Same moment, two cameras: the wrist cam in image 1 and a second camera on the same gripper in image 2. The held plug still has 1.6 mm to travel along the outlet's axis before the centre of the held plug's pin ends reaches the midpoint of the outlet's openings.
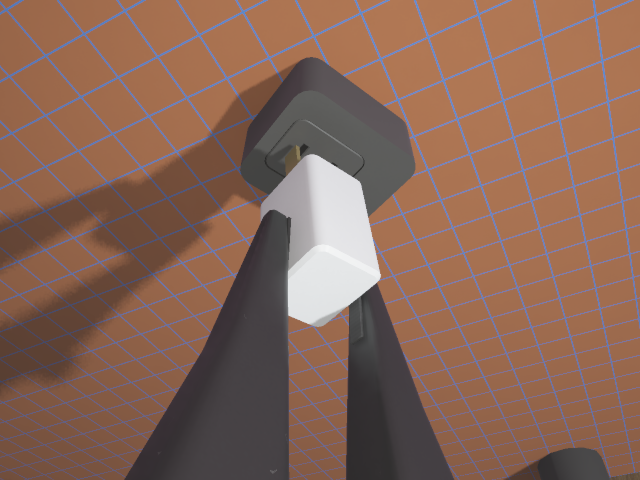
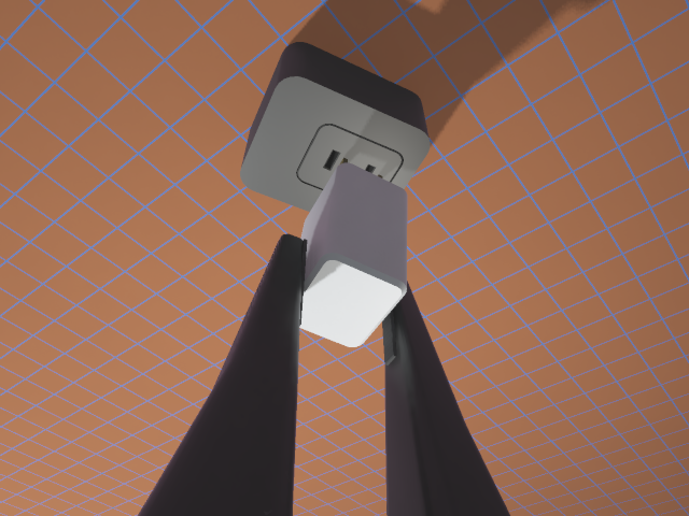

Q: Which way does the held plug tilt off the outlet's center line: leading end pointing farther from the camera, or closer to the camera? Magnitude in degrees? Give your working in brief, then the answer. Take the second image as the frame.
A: If it were straight, the held plug would be seen about 34° from end-on
It's seen about 33° from end-on
Its rear end leans 34 - 33 = 1° closer to the camera, so its leading end points farther from the camera
So: 1° farther
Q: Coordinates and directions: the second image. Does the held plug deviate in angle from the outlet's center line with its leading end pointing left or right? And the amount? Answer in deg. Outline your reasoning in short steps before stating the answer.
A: Leading end at (358, 173)
50 mm back along its center line: (346, 278)
If it were straight, that would be at (362, 281)
The difference has a component of 16.1 px left
At about 3.84 px/mm, that's 16.1 / 3.84 = 4.2 mm
Its rear end leans asin(4.2 / 50) = 5° that way, so its leading end points right
So: 5° right
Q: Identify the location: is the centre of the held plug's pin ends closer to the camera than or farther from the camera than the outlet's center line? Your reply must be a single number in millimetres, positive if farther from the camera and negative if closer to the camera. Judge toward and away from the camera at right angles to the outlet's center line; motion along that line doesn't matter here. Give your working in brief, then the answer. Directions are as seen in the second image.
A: The second image: leading end at (358, 173), outlet at (349, 167)
The first image: leading end at (306, 160), outlet at (314, 162)
Let g be the gap along the axis, d the offset away from the second image's camera, and s the offset to the right in the second image
s ≈ 3.0 mm
In the second image it looks 1.9 mm out along the axis: 0.55 g + 0.83 d - 0.01 s = 1.9
In the first image it looks -0.5 mm out along the axis: 0.56 g - 0.82 d - 0.13 s = -0.5
Solving: g = 1.6 mm, d = 1.2 mm
So: 1.2
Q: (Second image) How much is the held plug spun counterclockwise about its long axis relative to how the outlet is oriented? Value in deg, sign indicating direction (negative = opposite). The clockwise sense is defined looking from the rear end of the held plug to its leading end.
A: -1
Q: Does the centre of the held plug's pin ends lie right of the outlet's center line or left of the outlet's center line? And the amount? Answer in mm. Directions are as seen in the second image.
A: 3.0 mm right
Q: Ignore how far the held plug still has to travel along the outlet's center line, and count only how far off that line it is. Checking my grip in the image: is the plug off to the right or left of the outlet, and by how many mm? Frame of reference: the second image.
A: Right, 3.0 mm
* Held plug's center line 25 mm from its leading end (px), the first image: (311, 207)
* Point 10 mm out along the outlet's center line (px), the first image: (314, 178)
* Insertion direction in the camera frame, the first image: [0.00, -0.67, 0.74]
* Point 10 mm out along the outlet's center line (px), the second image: (349, 185)
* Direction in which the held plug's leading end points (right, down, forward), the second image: [0.08, -0.66, 0.75]
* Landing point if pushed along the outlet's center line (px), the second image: (358, 170)
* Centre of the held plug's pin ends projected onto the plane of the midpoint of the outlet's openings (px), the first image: (306, 157)
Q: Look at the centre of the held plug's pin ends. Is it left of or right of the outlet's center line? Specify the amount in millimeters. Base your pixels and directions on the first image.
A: 2.8 mm left
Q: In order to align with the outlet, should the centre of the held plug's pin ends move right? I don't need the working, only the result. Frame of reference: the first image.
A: Yes
